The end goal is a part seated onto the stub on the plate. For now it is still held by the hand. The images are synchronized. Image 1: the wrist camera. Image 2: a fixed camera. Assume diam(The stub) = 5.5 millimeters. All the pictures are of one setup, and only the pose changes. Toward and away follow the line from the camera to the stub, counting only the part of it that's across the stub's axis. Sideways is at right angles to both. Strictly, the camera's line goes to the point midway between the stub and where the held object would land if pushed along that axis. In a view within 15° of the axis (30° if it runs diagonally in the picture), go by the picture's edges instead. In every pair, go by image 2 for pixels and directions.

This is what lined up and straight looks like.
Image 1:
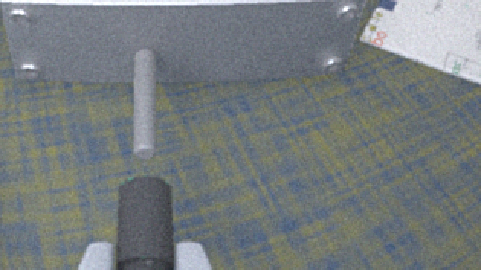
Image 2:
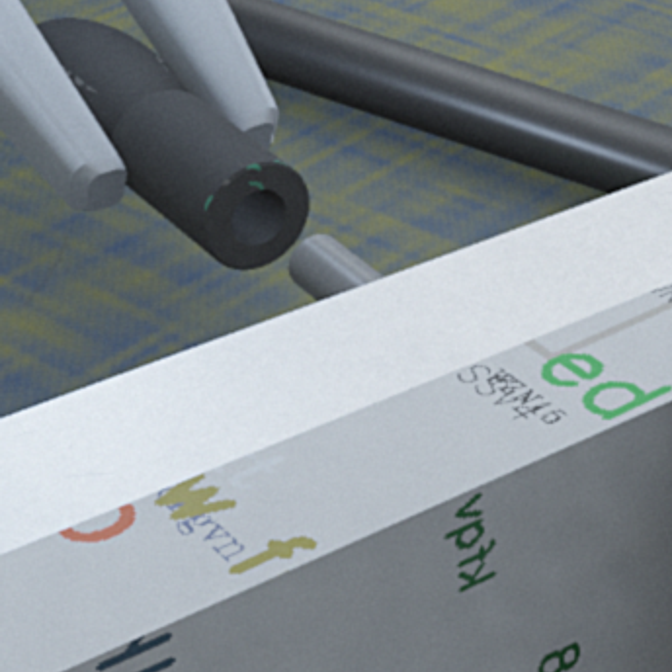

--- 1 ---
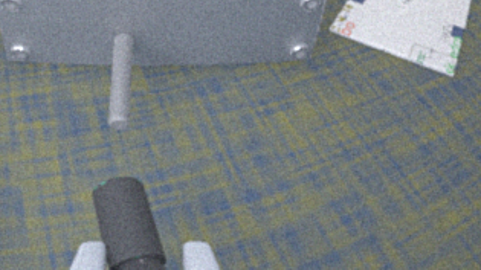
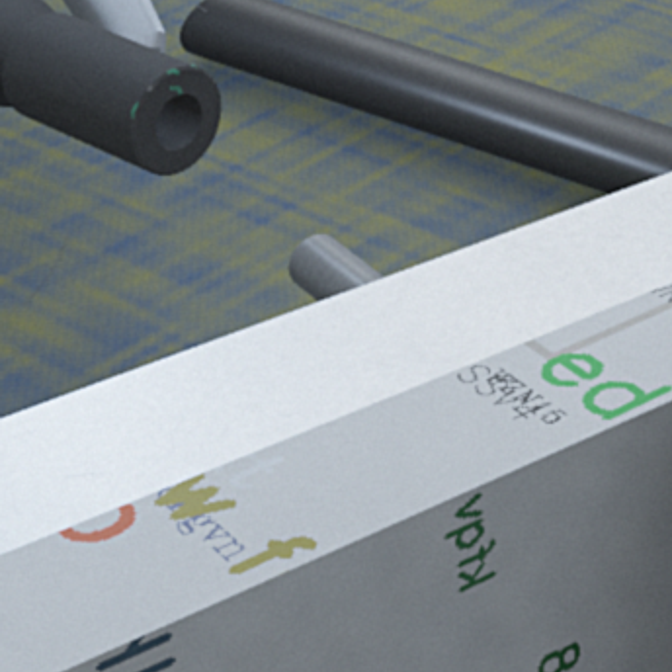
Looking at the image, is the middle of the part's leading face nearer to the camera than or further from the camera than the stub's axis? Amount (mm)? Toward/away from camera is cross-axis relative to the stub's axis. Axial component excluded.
4.6 mm nearer

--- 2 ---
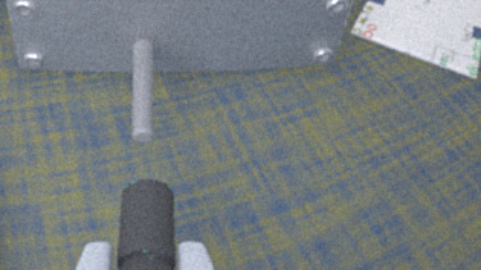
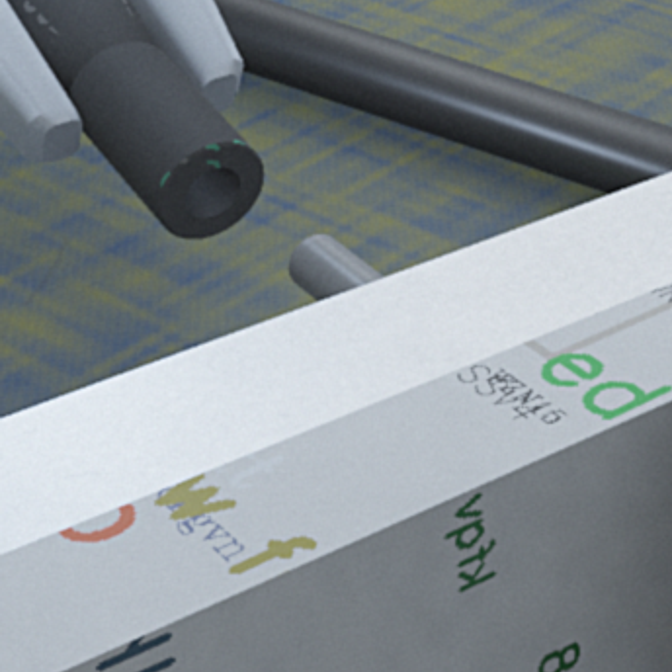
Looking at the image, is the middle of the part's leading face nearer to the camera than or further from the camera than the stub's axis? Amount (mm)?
0.8 mm nearer

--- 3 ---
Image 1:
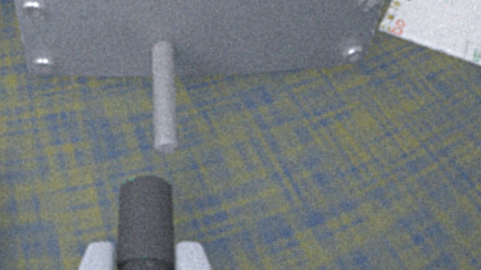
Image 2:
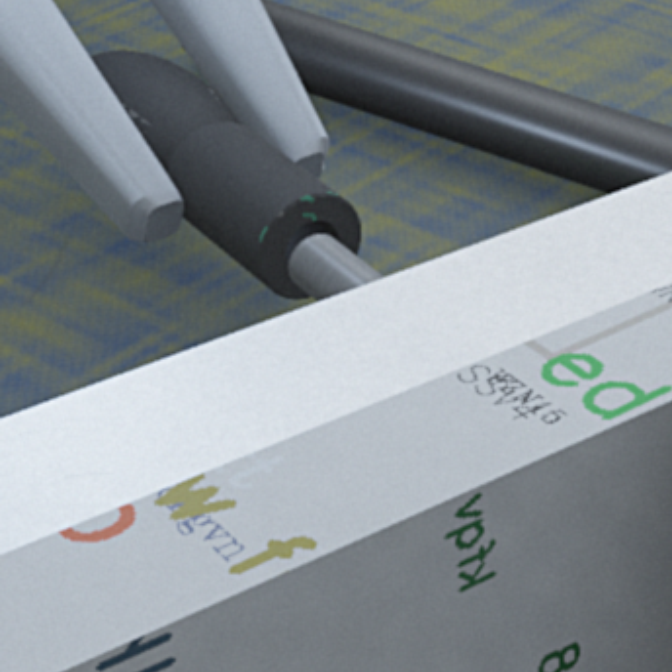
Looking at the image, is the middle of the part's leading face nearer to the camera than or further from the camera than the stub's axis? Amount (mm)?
6.3 mm further

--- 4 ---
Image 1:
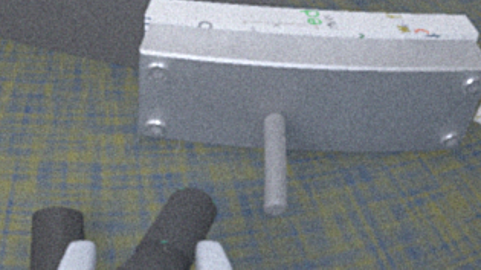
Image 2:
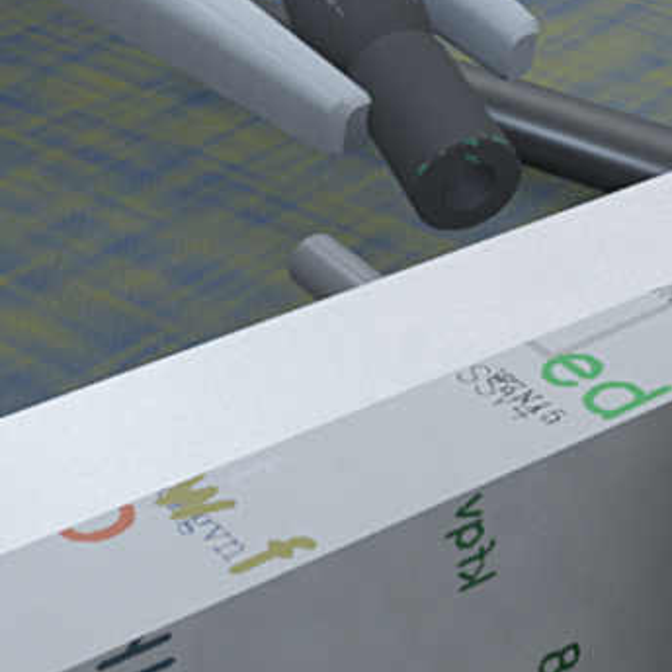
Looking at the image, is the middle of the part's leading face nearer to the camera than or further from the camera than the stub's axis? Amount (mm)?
12.2 mm further

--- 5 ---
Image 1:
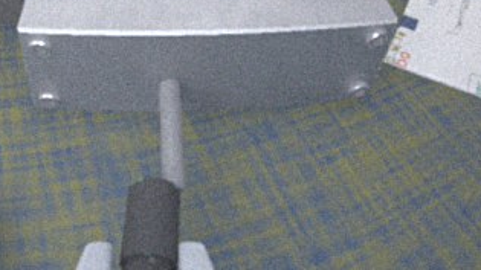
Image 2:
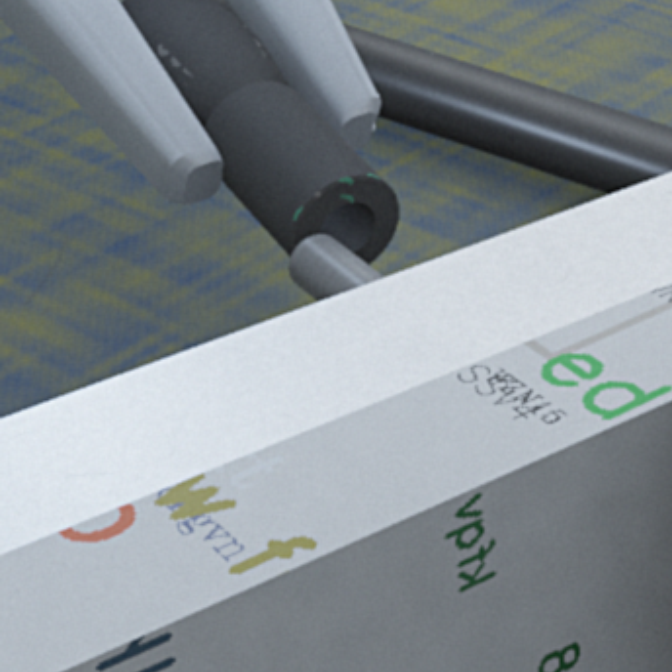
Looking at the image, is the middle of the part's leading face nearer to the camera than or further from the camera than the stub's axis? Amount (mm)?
2.0 mm further
